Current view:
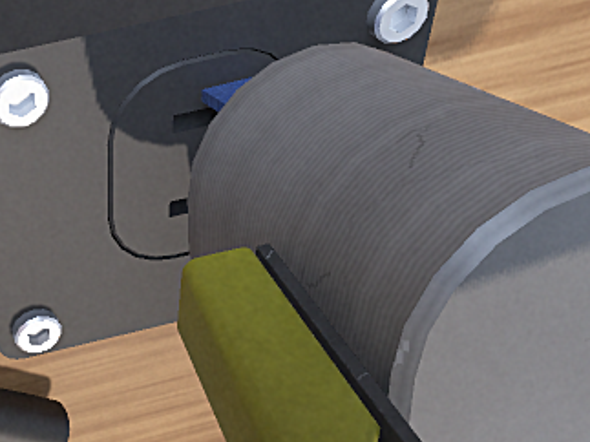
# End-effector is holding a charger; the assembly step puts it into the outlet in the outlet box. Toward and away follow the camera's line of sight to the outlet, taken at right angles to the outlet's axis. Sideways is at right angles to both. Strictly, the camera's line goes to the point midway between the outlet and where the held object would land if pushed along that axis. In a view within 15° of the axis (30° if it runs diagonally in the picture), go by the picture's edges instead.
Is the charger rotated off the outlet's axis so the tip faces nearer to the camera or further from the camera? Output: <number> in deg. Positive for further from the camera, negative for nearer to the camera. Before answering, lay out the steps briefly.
Tip at (225, 137)
30 mm back along its center line: (391, 250)
If it were straight, that would be at (370, 293)
The difference has a component of 19.2 px nearer to the camera
At about 6.75 px/mm, that's 19.2 / 6.75 = 2.8 mm
Its rear end leans asin(2.8 / 30) = 5° that way, so its tip points further from the camera
Answer: 5

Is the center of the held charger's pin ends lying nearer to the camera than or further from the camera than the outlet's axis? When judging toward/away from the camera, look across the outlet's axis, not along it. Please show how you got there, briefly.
Tip at (225, 137), outlet at (199, 162)
Gap along the axis ≈ 1.3 mm
Pushed straight in, it lands at (220, 132)
Its miss has a component of 9.2 px nearer to the camera
Scale that way ≈ 6.11 px/mm
Offset = 9.2 / 6.11 = 1.5 mm
Answer: Nearer

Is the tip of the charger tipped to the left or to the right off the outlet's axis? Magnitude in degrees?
Left, 7°
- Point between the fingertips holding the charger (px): (407, 248)
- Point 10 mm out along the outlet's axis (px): (236, 206)
